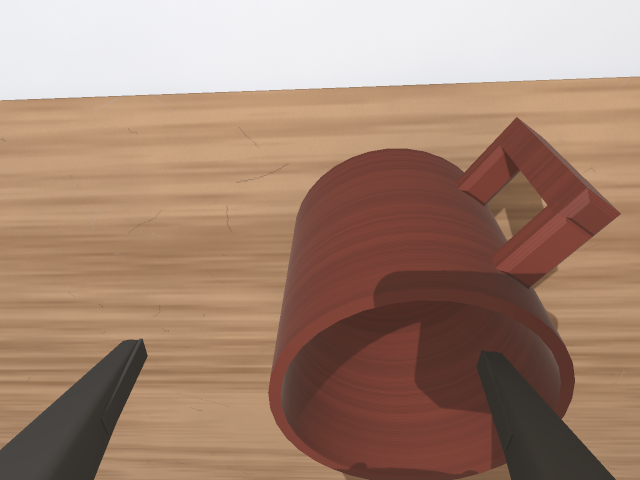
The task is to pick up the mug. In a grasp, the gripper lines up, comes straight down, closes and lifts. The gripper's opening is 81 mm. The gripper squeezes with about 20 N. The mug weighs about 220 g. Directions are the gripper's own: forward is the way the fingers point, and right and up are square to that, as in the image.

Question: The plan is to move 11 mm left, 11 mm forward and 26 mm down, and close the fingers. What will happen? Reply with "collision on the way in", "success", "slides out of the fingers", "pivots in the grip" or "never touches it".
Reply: success
